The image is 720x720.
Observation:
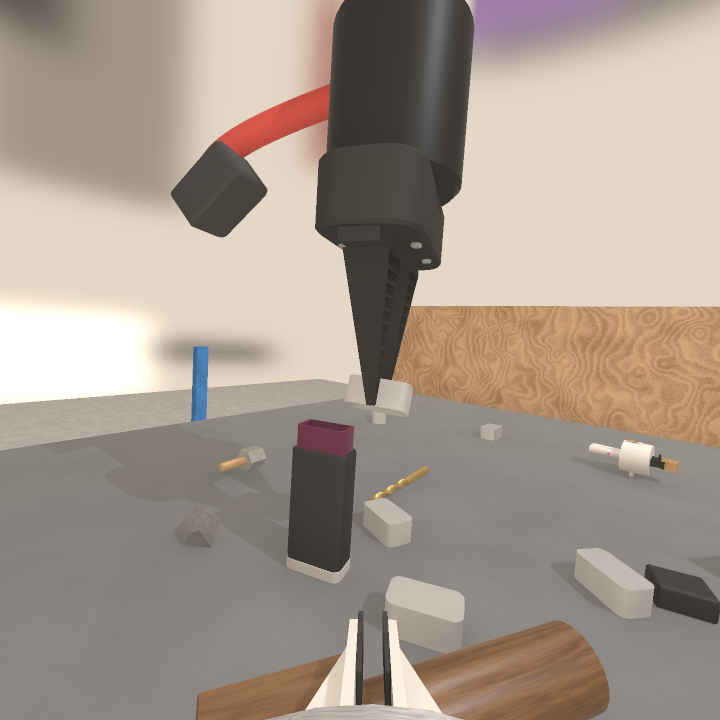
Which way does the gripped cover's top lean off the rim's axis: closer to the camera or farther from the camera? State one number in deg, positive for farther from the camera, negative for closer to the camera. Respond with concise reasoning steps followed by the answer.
If it were straight, the gripped cover would be seen about 78° from end-on
It's seen about 98° from end-on
Its top leans 98 - 78 = 20° farther from the camera, so its leading end points closer to the camera
Answer: 20
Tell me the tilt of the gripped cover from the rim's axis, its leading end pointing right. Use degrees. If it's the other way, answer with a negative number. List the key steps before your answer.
Leading end at [375, 409]
10 mm back along its center line: [379, 390]
If it were straight, that would be at [377, 390]
The difference has a component of 3.2 px right
At about 1.93 px/mm, that's 3.2 / 1.93 = 1.7 mm
Its top leans asin(1.7 / 10) = 10° that way, so its leading end points left
Answer: -10
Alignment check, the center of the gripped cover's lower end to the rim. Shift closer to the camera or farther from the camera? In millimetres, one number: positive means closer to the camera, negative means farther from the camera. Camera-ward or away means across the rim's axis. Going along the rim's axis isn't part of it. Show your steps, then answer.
Leading end at [375, 409], rim at [326, 425]
Gap along the axis ≈ 9.6 mm
Pushed straight on, it lands at [374, 427]
Its miss has a component of 0.4 px farther from the camera
Scale that way ≈ 0.5 px/mm
Offset = 0.4 / 0.5 = 0.8 mm
Answer: 0.8
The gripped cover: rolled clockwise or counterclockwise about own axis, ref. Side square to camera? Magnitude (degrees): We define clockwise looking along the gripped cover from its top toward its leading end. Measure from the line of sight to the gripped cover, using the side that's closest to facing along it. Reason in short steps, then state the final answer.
Across its leading end, its midline runs from [346, 404] to [406, 415]
Square to the camera, that would run from [345, 402] to [406, 416]
So it's rolled about 14° clockwise
Answer: 14° clockwise
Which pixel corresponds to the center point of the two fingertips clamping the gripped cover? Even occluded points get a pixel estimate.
[377, 400]
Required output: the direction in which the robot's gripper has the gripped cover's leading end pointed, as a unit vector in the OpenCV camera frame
[-0.22, 0.94, -0.26]
